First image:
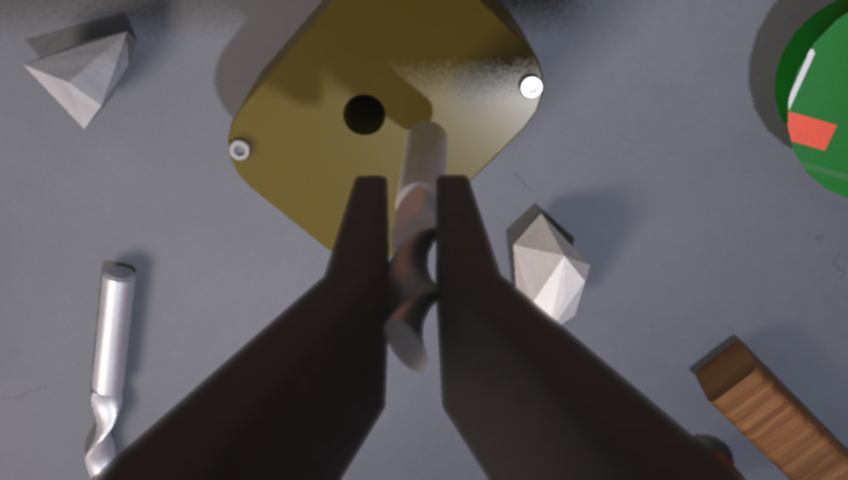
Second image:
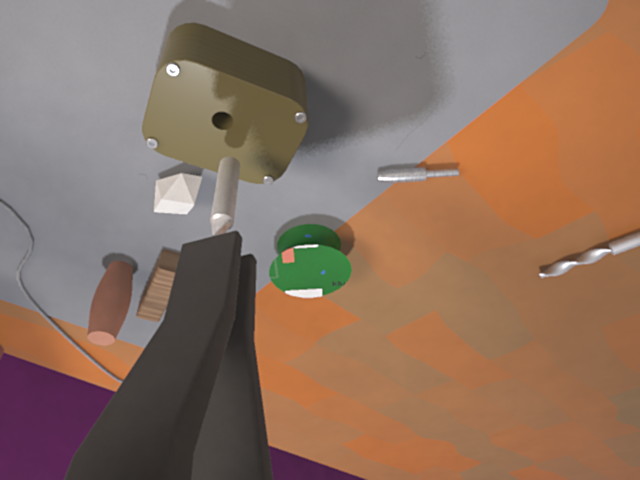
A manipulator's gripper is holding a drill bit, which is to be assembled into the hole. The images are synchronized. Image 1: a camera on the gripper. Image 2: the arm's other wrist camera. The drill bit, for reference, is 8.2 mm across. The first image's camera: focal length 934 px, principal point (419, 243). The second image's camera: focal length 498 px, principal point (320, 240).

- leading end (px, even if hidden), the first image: (426, 139)
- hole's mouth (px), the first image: (364, 114)
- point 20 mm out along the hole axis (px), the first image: (359, 145)
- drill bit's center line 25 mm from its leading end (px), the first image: (422, 184)
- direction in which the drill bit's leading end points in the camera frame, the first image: [0.04, -0.41, 0.91]
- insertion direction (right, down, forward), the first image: [-0.01, -0.41, 0.91]
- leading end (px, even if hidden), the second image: (230, 163)
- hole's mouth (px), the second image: (222, 120)
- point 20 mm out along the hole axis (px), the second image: (218, 151)
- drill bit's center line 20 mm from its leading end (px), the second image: (225, 195)
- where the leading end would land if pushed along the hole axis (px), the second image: (232, 146)
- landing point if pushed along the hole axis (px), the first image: (425, 122)
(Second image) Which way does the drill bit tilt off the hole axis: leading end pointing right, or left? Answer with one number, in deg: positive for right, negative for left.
1
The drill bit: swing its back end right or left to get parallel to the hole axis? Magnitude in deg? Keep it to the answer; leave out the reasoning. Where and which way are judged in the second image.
1 deg right
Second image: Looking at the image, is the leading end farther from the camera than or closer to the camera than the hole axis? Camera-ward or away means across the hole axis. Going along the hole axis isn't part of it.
farther
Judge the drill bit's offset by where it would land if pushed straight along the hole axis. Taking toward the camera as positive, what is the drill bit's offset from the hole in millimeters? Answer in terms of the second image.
-11.8 mm
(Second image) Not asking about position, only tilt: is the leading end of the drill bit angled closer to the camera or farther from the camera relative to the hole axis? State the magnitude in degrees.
3 deg farther
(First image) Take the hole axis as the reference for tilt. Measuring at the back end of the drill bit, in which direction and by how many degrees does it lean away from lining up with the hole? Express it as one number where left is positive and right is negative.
+3°
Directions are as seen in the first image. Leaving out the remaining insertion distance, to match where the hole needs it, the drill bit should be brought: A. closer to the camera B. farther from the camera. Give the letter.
A
